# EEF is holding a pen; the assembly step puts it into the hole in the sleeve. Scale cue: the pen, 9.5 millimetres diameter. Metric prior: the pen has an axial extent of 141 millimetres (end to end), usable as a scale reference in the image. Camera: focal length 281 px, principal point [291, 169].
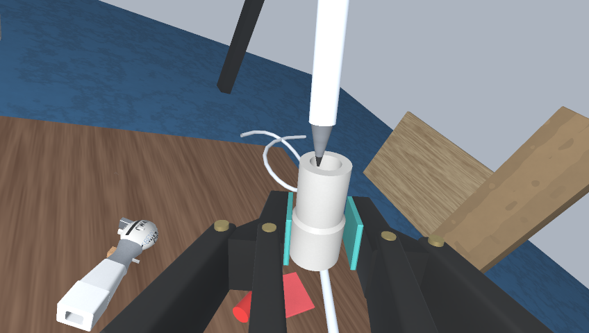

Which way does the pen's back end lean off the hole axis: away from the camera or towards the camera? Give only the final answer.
Away

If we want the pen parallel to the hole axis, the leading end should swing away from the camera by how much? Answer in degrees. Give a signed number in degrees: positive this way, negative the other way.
5

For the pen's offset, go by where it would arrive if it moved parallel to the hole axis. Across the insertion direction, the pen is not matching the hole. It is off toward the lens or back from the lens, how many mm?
Toward the lens, 4.1 mm.

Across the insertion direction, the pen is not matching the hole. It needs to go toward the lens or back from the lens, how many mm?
Back from the lens, 4.1 mm.

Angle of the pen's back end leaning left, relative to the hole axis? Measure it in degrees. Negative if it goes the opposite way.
1

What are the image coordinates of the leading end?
[318, 166]

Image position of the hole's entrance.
[325, 162]

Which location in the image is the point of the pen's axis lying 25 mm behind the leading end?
[324, 99]

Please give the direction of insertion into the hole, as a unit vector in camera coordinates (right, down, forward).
[-0.06, 0.86, 0.50]

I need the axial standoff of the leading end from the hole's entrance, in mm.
0.2

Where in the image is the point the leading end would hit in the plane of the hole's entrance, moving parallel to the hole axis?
[318, 166]

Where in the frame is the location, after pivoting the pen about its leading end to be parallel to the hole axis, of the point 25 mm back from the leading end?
[326, 101]
